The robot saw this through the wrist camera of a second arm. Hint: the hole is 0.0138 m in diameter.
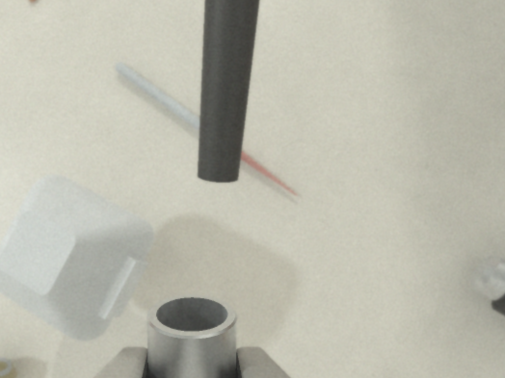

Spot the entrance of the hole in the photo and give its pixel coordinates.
(192, 313)
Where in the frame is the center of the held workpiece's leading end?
(217, 177)
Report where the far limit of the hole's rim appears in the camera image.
(192, 297)
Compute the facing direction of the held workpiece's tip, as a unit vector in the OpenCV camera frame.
[-0.06, 0.94, 0.35]
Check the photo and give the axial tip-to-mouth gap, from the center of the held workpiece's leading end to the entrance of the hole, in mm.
27.6 mm
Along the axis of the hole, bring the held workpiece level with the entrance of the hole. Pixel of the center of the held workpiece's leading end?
(215, 325)
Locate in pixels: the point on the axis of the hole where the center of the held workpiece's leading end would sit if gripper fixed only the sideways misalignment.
(191, 171)
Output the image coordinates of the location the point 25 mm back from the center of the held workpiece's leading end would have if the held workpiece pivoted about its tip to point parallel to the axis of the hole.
(220, 13)
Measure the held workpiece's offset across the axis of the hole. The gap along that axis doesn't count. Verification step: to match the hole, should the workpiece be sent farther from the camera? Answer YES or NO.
YES
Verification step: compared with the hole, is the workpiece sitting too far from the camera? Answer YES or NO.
NO
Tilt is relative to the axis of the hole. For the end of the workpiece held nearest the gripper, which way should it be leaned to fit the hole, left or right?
left
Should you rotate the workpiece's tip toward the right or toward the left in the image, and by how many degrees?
Toward the right, 4°
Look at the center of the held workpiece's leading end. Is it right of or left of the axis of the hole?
Right
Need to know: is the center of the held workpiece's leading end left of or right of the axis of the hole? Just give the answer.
Right
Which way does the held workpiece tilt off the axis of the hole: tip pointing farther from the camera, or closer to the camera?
Farther
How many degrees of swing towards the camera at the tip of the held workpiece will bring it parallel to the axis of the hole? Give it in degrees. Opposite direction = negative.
3
